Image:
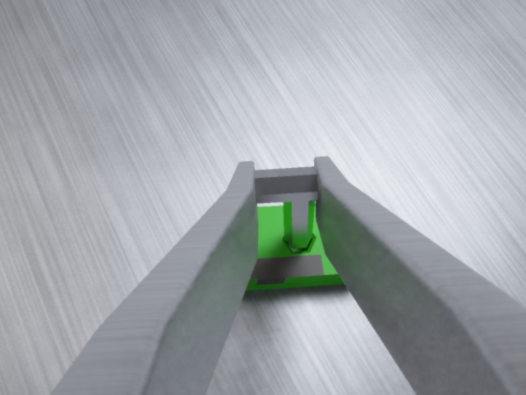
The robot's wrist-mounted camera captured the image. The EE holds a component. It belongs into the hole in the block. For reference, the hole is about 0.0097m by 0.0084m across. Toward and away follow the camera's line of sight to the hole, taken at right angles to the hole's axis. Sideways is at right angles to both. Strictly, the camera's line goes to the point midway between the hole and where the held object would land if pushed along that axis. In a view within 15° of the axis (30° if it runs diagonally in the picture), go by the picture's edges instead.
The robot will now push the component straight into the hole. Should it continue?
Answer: Not yet. Tilt the component's tail end 8° to the right, pivoting on its tip. Twist it 3° anticlockwise, as seen from its tail end. Shift the component 0.8 mm further from the camera. Then push it straight in.
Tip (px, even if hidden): (298, 237)
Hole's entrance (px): (299, 238)
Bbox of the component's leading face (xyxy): [286, 227, 309, 247]
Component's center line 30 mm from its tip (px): (299, 193)
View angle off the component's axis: 25°
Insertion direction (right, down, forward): [-0.08, 0.43, 0.90]
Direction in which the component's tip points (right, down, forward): [0.05, 0.49, 0.87]
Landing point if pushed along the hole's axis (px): (297, 240)
